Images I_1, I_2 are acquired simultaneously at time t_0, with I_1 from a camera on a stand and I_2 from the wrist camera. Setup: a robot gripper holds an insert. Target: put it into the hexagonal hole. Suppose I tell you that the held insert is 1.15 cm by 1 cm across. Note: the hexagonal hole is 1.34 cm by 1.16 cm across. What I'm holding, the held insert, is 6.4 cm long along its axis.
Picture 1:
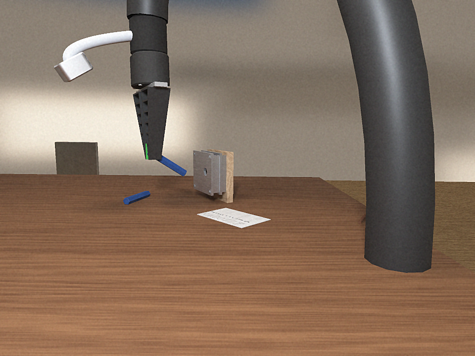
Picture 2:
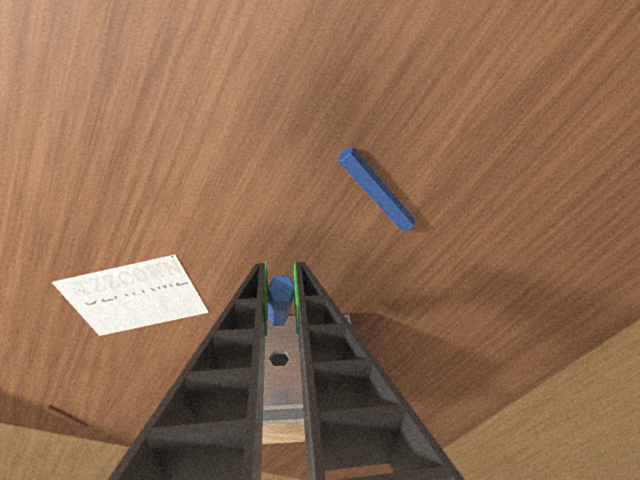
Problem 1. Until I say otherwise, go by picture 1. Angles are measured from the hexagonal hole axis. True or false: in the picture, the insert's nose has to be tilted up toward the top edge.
True
